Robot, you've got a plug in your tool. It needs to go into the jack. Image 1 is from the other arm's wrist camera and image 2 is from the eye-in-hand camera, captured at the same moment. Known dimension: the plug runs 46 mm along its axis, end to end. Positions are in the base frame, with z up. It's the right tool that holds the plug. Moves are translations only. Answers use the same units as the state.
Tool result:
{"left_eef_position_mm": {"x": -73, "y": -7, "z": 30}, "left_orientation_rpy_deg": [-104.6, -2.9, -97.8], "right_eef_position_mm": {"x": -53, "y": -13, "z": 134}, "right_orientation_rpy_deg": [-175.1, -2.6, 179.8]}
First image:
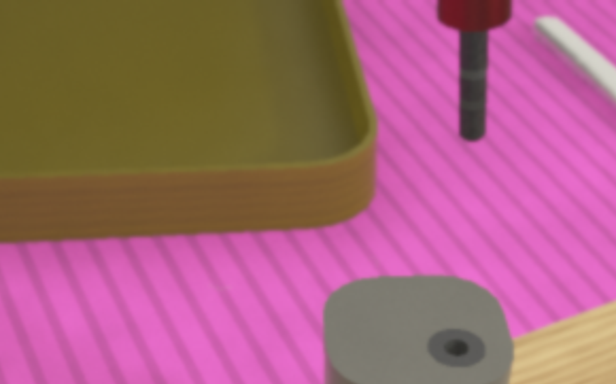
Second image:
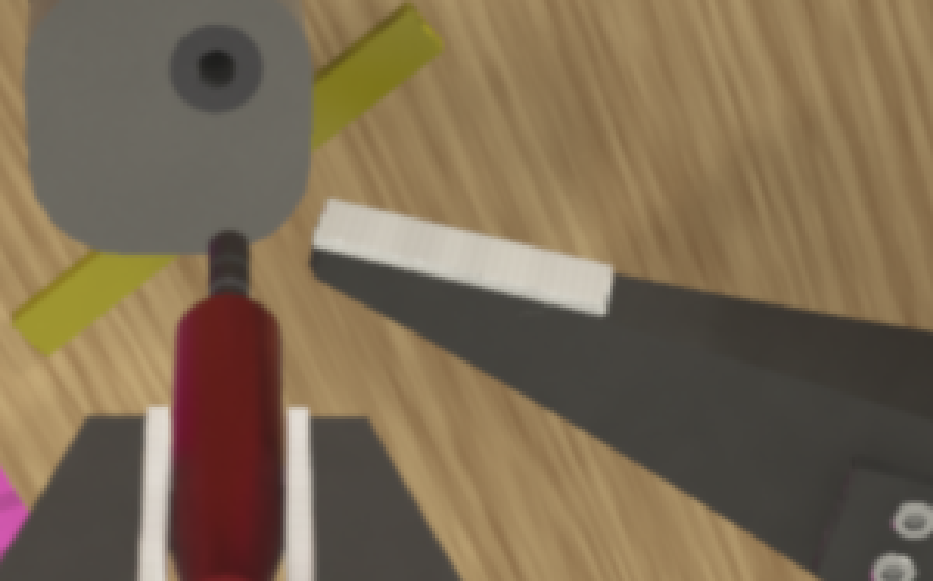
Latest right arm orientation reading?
[-175.1, -2.6, 179.8]
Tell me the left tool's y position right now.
-7
